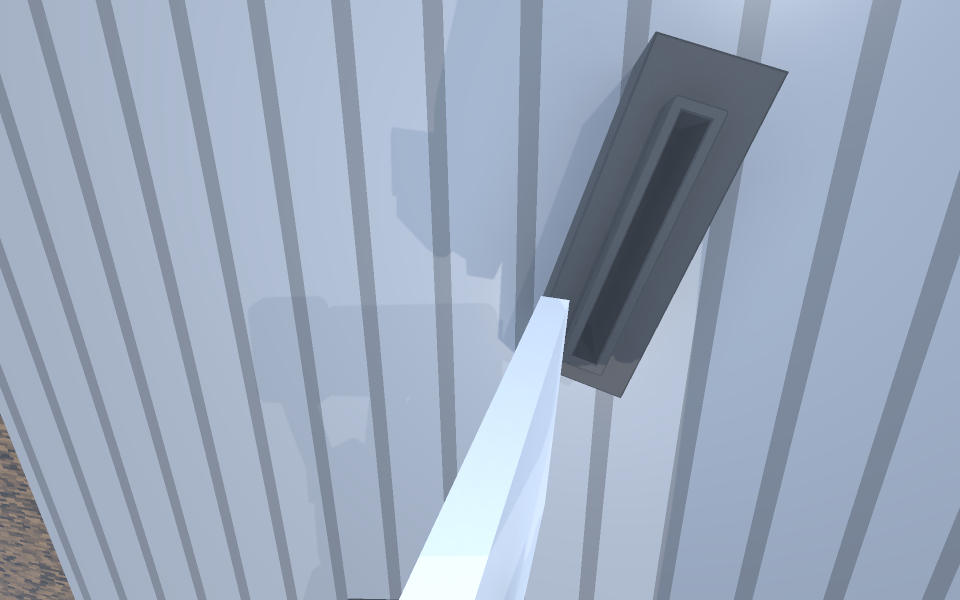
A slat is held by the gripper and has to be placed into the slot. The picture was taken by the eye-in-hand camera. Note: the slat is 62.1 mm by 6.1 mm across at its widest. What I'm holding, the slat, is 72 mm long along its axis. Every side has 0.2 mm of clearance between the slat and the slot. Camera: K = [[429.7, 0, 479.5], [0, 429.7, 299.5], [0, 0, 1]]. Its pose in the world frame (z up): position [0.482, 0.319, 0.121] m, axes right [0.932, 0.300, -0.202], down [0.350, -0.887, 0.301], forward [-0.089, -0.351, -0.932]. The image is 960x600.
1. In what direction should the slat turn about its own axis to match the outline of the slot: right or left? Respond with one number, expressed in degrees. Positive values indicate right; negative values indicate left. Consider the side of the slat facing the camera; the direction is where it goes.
+15

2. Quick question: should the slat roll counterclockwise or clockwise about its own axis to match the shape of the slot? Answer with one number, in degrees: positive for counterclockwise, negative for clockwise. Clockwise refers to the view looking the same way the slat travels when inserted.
-15

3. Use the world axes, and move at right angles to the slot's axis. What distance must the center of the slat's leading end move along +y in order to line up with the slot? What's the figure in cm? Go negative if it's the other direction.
+4.2

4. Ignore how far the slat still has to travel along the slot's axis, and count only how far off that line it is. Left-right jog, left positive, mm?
-25 mm

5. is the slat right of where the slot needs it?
no

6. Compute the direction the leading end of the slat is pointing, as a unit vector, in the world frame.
[0.07, 0.15, -0.99]

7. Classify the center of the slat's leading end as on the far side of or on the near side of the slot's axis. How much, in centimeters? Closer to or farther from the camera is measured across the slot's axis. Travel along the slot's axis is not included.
3.5 cm to the far side

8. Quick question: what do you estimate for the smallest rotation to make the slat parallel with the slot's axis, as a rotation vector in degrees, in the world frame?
[-8, 4, 0]

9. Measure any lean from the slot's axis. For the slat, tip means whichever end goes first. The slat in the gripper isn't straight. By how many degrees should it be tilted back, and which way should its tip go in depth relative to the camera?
6°, tip away from the camera

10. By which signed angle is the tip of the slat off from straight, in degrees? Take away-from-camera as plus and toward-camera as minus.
-6°

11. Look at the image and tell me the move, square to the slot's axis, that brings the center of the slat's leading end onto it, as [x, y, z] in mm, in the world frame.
[6.4, 42.2, 0.0]

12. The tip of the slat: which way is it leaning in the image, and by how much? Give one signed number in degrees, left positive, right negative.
-7°

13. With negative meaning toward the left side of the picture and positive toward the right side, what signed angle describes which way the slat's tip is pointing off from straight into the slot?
+7°
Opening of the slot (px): [634, 250]
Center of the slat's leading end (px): [543, 411]
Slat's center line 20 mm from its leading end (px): [525, 473]
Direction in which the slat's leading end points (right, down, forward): [0.31, -0.40, 0.86]

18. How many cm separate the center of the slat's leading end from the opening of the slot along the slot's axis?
Can't tell exactly when looking along the axis: about 1.1 to 2.3 cm. A side view would settle it.
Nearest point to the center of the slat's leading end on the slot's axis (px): [642, 263]
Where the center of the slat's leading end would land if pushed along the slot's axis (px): [546, 385]
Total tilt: 9 degrees
